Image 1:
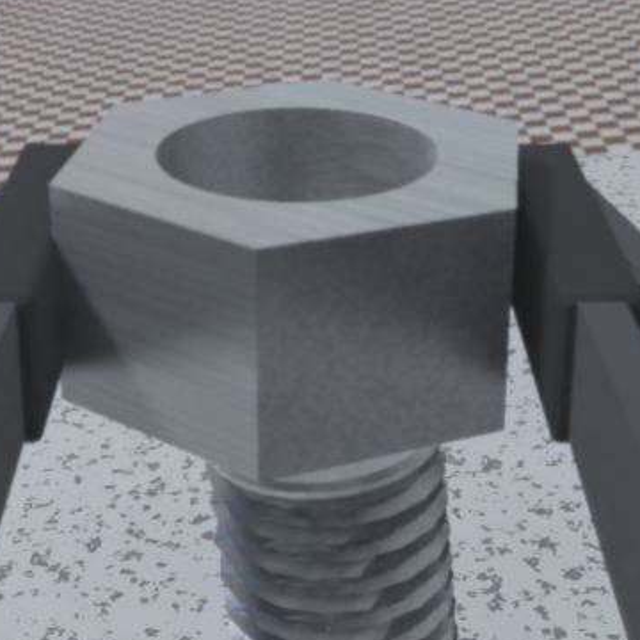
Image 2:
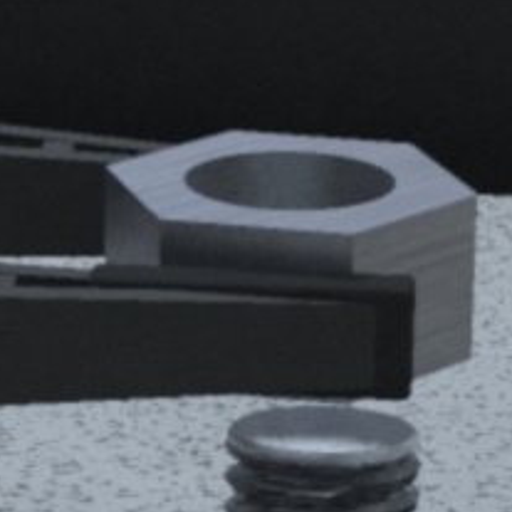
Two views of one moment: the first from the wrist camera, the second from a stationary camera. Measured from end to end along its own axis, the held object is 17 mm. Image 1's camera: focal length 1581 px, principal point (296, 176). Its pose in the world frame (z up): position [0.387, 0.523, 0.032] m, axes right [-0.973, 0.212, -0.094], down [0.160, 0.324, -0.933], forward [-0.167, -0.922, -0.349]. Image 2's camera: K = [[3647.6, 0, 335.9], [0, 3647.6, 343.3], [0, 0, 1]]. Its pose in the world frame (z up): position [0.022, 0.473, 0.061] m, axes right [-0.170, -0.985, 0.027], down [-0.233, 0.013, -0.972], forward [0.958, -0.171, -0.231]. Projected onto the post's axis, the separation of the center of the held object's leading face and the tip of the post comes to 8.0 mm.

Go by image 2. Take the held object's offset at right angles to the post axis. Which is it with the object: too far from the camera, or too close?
Too far from the camera, 1.5 mm.
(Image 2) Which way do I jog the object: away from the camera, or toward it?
toward
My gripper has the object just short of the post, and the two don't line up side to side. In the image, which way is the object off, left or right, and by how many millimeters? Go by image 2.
Left, 3.9 mm
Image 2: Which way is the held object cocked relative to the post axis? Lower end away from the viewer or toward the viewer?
away
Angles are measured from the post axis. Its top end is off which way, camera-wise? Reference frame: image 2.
Toward the camera.
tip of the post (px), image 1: (322, 423)
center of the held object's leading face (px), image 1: (297, 359)
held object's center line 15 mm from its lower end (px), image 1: (297, 176)
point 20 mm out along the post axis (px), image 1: (299, 194)
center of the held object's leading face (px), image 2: (286, 345)
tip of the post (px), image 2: (324, 428)
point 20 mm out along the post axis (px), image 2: (329, 230)
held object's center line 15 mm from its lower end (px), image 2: (289, 199)
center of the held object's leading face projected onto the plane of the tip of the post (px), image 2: (284, 423)
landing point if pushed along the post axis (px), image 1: (306, 449)
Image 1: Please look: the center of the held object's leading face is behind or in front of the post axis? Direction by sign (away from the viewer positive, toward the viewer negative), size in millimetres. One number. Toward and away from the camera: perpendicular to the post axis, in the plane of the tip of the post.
-3.9
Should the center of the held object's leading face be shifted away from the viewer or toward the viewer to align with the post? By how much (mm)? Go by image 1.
away, 3.9 mm
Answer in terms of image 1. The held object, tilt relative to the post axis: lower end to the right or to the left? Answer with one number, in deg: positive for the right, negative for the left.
-5
